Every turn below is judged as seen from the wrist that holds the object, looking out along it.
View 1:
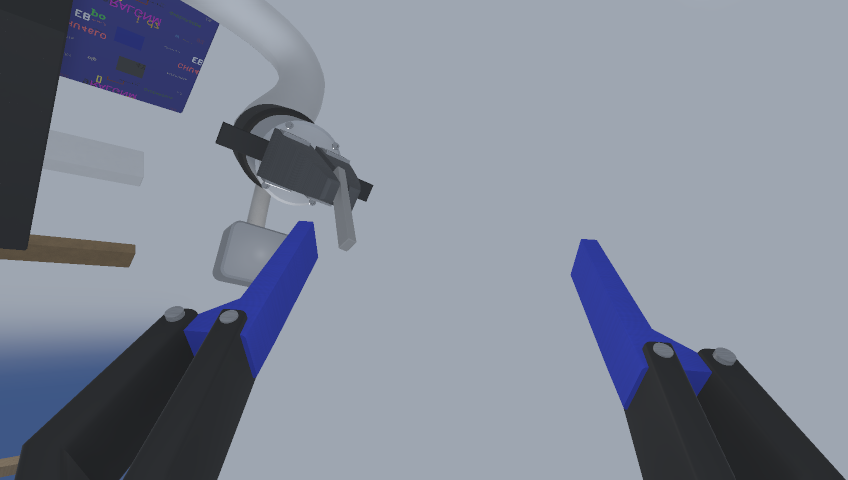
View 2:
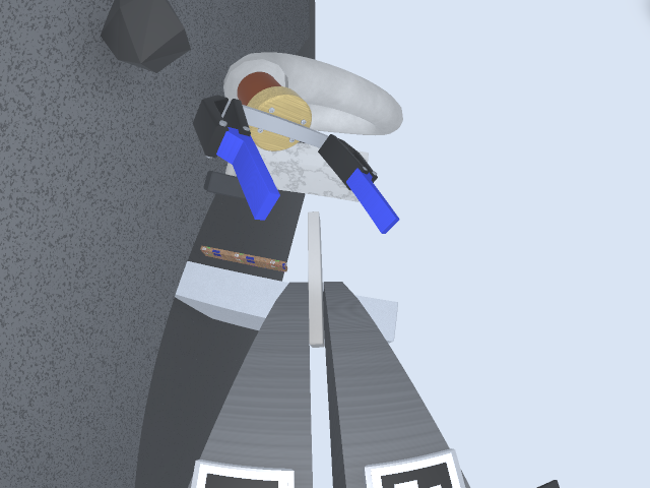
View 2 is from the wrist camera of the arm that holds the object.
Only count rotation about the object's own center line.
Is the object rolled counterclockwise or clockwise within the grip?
counterclockwise
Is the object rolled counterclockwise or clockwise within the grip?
counterclockwise
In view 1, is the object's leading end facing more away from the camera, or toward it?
toward
